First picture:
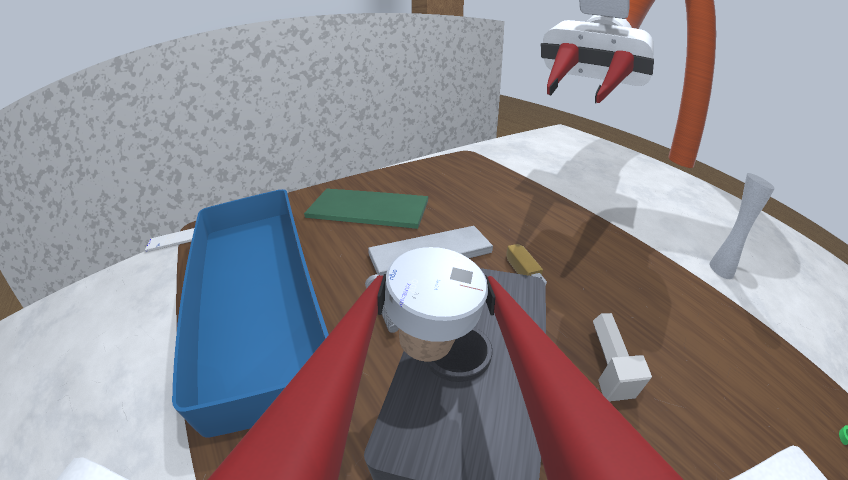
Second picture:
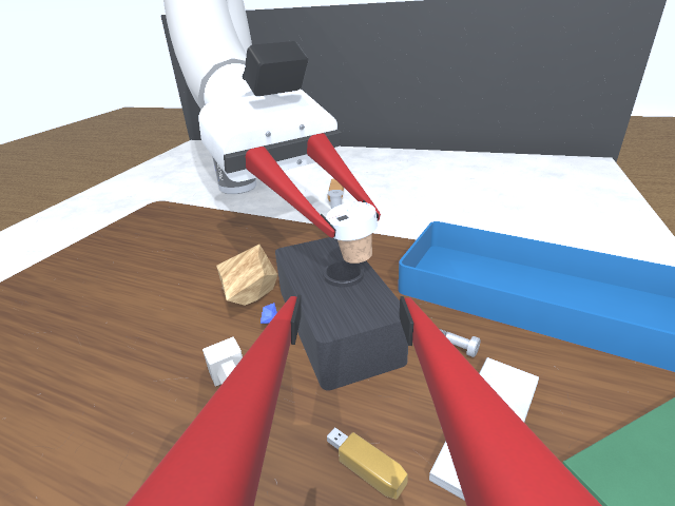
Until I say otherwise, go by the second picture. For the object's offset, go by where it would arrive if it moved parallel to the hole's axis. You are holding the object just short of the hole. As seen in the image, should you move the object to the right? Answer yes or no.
No
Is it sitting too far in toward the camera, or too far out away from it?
Too far out away from it
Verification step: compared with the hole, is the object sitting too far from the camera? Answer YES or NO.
YES
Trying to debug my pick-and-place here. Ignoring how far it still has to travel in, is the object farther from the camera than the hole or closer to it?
Farther
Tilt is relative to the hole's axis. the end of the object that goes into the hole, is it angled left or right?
right
